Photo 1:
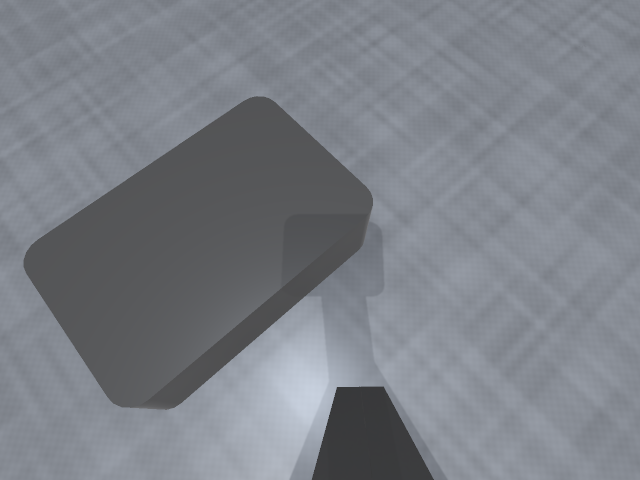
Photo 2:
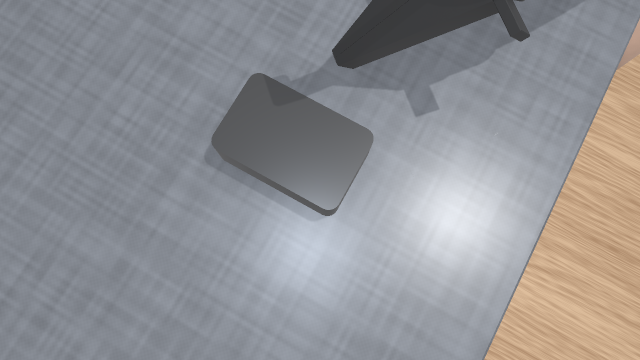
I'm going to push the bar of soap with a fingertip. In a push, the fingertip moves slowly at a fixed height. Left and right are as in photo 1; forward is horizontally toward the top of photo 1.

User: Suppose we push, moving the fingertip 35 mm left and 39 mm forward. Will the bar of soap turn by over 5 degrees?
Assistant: No
